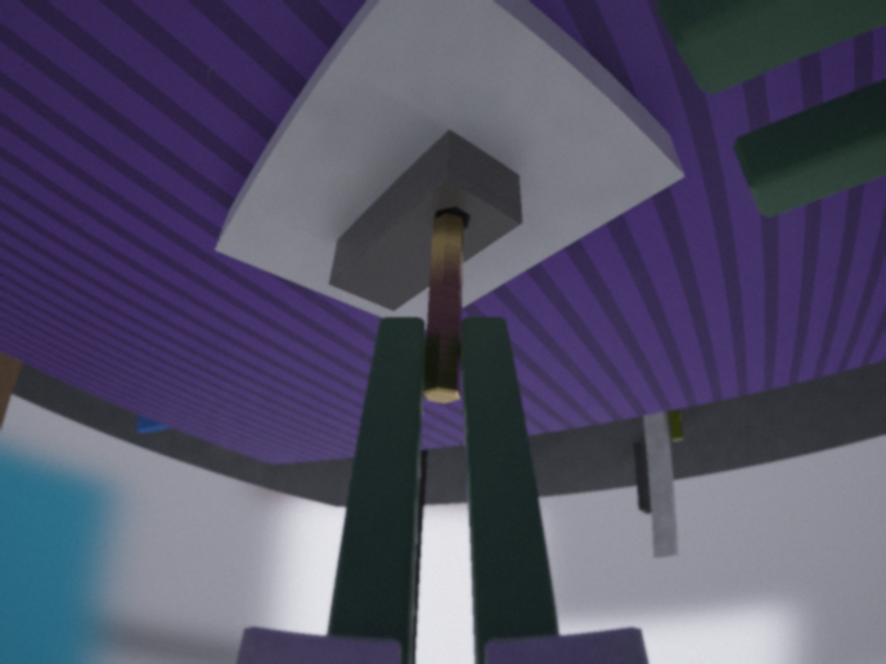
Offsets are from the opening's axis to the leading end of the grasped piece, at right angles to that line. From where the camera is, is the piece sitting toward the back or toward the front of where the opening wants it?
back
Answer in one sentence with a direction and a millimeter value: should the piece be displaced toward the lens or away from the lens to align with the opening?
It should be displaced 1.2 mm toward the lens.
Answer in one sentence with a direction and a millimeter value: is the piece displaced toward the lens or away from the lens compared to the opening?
It is displaced 1.2 mm away from the lens.
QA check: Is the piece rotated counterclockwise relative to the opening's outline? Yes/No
Yes
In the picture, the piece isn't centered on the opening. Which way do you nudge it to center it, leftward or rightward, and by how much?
Rightward, 0.9 mm
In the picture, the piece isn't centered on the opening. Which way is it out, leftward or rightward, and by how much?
Leftward, 0.9 mm
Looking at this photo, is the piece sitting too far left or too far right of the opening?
It's sitting too far left.
